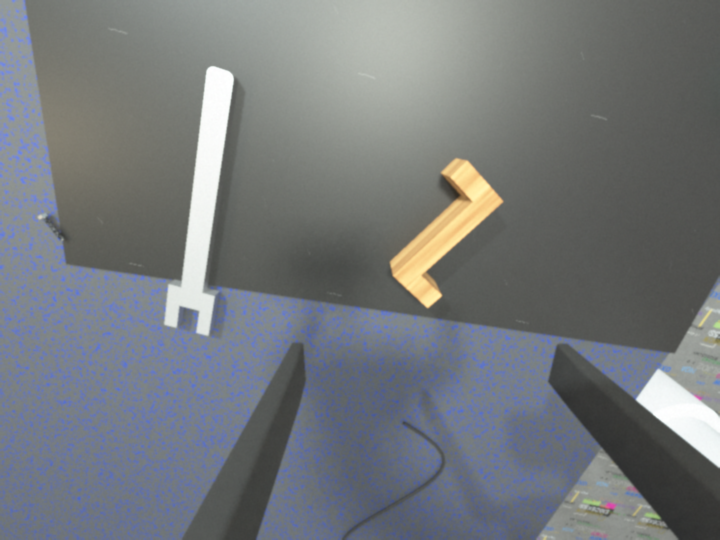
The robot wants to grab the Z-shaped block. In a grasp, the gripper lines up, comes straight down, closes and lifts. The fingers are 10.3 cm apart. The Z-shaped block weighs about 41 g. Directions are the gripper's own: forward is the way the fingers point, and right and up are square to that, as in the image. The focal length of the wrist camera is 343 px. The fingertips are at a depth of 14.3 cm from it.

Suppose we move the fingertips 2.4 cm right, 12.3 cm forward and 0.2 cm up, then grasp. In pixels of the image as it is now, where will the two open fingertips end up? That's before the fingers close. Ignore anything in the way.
[362, 260] and [499, 260]

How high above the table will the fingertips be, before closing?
3.5 cm

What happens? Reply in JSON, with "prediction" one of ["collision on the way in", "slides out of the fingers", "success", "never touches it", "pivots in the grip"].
{"prediction": "never touches it"}

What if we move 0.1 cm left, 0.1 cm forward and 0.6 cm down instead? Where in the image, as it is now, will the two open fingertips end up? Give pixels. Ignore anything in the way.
[303, 372] and [545, 374]

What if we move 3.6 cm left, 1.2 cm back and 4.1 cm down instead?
[221, 459] and [463, 461]

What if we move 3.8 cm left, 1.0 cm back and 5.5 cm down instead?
[224, 477] and [454, 479]

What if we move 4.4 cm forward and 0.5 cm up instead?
[317, 304] and [511, 305]

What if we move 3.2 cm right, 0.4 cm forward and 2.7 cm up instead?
[382, 301] and [641, 302]

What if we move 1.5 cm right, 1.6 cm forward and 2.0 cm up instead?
[342, 304] and [577, 304]

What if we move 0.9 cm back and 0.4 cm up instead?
[300, 367] and [565, 369]
